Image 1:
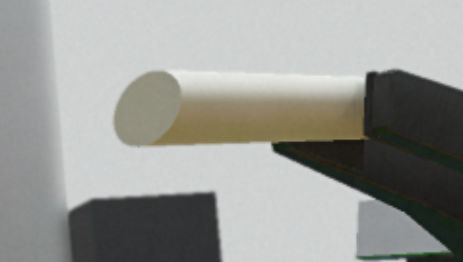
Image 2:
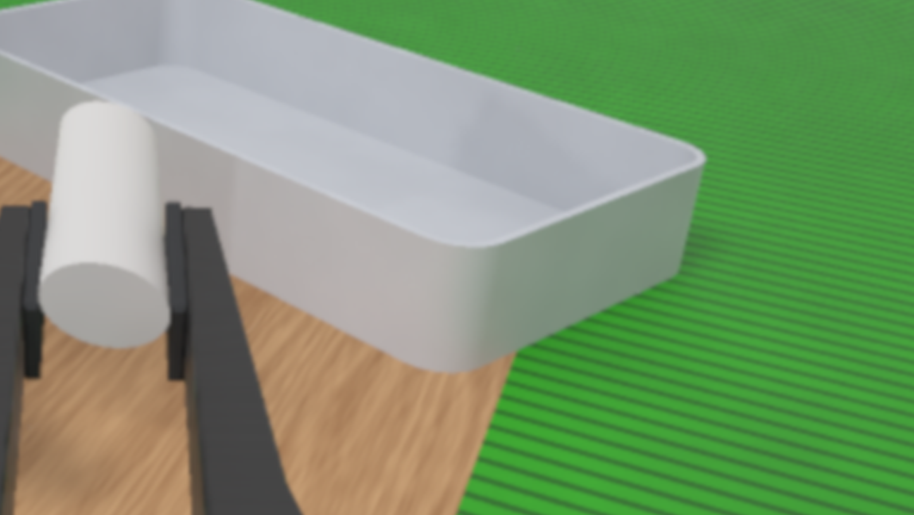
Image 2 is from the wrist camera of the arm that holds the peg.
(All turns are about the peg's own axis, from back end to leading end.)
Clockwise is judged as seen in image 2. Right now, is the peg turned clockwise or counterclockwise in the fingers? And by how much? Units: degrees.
16° clockwise

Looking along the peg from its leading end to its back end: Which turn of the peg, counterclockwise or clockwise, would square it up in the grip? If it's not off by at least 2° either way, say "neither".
clockwise
